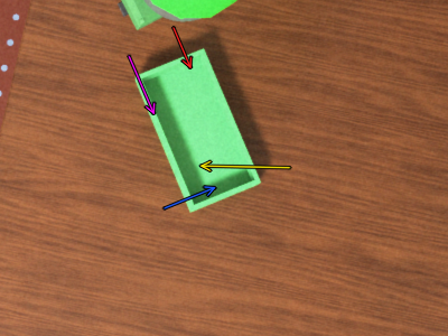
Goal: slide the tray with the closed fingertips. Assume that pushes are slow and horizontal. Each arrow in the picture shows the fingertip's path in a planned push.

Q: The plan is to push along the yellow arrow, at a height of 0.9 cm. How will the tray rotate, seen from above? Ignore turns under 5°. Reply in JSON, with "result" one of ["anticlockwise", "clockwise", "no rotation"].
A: {"result": "clockwise"}
